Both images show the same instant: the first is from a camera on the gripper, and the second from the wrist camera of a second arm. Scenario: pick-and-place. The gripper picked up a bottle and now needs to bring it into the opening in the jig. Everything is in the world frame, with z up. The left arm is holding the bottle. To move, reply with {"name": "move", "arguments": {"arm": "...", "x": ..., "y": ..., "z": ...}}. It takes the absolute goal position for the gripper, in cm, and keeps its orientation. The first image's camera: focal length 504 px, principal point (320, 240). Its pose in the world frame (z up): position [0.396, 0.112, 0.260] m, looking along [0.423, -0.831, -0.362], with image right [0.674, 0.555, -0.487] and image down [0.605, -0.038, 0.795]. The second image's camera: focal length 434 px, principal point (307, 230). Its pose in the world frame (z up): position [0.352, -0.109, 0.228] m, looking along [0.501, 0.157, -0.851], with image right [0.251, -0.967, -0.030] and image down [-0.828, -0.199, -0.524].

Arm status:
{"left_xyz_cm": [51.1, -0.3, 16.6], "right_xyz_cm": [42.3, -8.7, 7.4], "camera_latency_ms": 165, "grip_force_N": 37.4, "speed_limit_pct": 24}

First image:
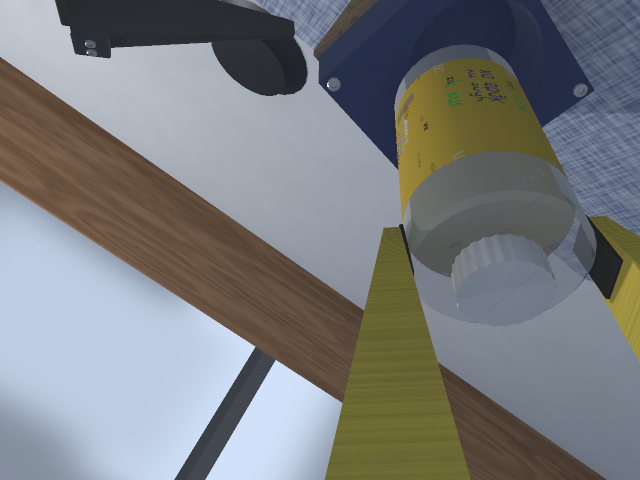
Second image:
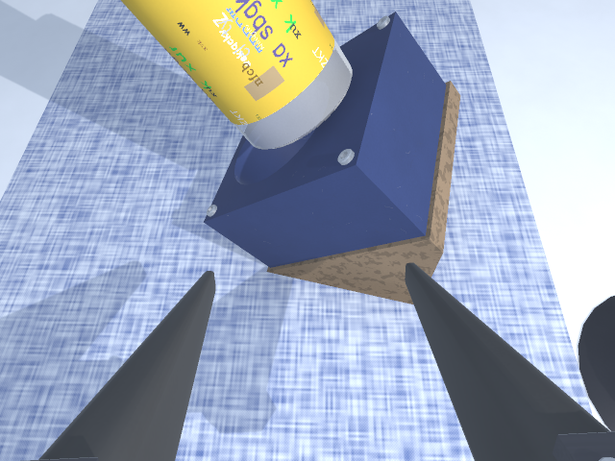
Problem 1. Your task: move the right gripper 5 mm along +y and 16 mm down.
{"name": "move", "arguments": {"arm": "right", "x": 42.3, "y": -8.2, "z": 5.8}}
